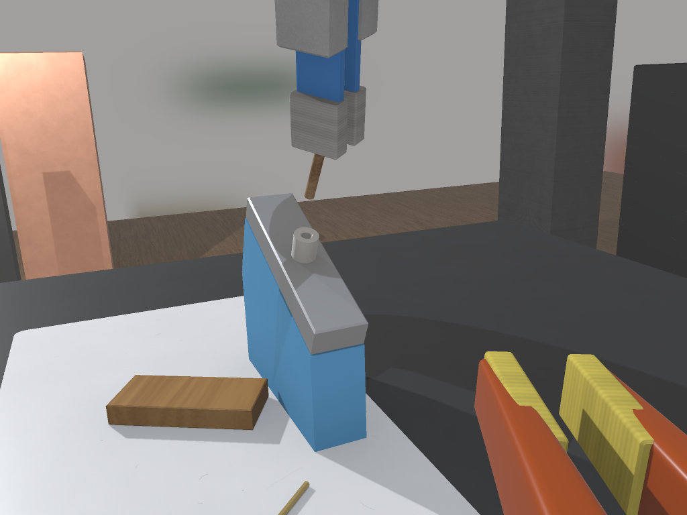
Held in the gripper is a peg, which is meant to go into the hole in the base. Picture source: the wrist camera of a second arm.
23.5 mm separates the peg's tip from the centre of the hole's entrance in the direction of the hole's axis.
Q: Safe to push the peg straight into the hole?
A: No. Tilt the peg's rear end 5° left and 2° to the near side, pivoting on its leading end. Shift the peg 1.3 mm right and 0.8 mm to the near side. Then push it straight in.

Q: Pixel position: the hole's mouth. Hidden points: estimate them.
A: (306, 234)

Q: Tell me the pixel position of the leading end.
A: (309, 197)

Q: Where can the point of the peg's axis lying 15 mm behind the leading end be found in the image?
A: (315, 172)

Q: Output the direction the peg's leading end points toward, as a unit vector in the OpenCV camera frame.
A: [-0.24, 0.78, 0.58]

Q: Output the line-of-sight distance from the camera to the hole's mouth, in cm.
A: 33.3 cm

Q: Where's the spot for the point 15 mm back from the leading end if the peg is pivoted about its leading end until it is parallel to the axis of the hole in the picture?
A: (312, 172)

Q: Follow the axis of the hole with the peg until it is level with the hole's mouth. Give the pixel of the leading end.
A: (304, 233)
